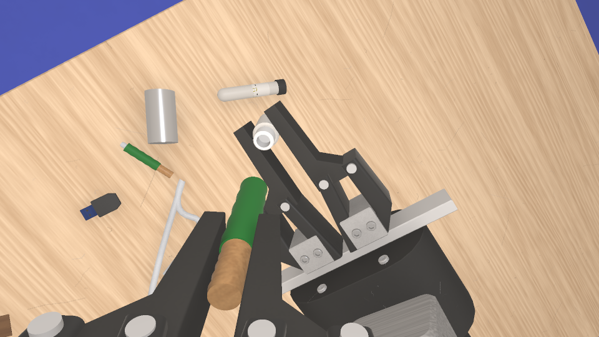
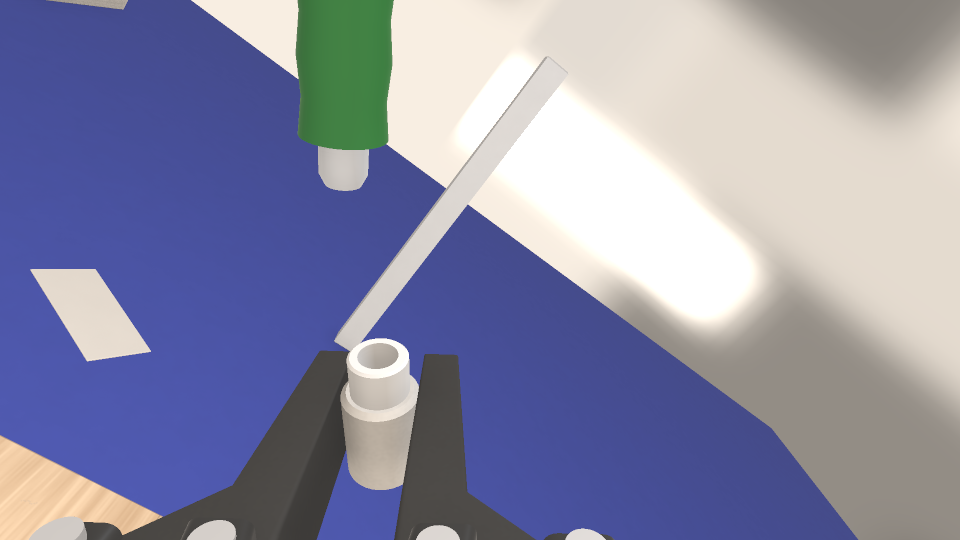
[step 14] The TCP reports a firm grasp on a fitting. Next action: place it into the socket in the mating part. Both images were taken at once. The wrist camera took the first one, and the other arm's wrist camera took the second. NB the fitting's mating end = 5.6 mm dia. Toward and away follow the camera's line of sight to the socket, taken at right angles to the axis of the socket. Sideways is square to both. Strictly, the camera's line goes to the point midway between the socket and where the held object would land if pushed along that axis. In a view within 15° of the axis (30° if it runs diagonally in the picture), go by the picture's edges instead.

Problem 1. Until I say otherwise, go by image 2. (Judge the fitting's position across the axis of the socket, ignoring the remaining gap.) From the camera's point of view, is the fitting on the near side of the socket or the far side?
The near side.

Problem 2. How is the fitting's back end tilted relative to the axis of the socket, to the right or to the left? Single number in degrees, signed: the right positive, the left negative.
5

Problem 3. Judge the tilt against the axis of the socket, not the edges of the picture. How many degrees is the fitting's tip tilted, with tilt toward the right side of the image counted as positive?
-5°
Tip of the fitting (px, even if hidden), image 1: (255, 182)
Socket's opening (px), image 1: (263, 141)
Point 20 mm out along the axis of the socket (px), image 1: (255, 159)
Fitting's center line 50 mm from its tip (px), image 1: (232, 268)
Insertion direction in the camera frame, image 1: [0.05, -0.44, 0.89]
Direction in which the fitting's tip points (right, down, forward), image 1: [-0.01, -0.38, 0.92]
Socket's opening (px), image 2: (377, 355)
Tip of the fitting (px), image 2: (343, 184)
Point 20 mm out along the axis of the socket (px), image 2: (370, 239)
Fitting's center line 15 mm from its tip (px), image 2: (345, 49)
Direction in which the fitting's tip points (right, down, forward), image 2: [-0.13, 0.87, 0.48]
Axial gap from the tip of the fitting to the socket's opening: 29.7 mm
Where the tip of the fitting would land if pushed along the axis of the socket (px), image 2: (360, 376)
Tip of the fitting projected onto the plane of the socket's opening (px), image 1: (266, 151)
